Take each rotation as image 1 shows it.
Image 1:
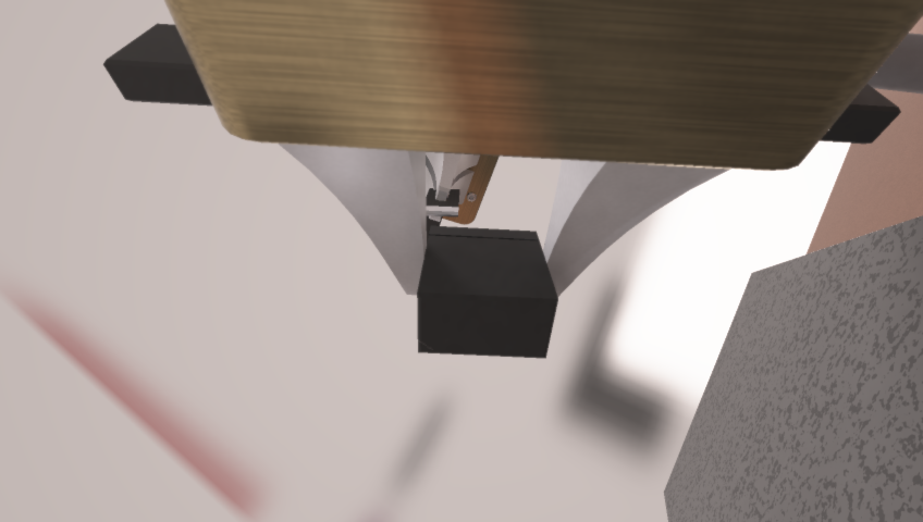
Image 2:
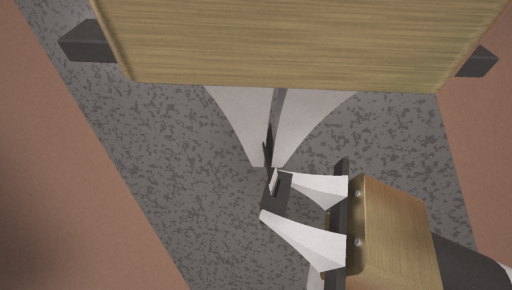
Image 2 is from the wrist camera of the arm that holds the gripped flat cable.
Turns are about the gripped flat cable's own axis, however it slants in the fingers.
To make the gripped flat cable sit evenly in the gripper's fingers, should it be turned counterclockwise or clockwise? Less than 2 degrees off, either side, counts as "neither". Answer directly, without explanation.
Clockwise

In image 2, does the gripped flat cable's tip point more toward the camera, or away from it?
Away
